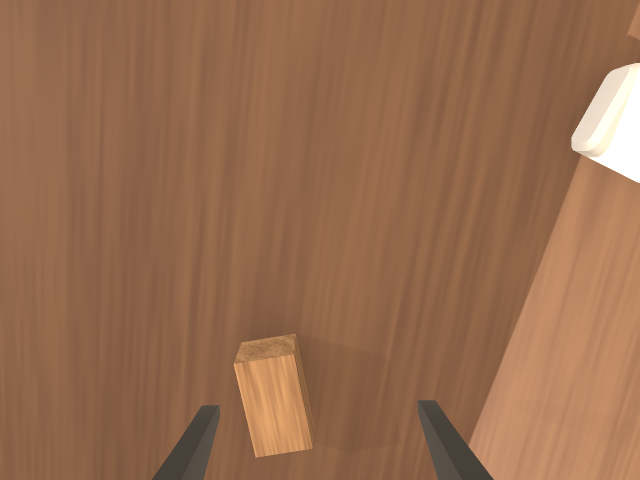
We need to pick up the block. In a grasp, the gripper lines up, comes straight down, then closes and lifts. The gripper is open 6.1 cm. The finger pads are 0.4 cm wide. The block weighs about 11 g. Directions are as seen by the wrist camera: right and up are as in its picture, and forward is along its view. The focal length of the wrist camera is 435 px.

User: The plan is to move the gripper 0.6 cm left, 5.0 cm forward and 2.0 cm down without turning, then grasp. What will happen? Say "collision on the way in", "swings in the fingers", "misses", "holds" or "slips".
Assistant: holds

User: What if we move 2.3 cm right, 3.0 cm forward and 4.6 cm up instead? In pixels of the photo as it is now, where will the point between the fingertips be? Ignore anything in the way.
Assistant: (380, 254)

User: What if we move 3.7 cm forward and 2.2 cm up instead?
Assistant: (319, 314)
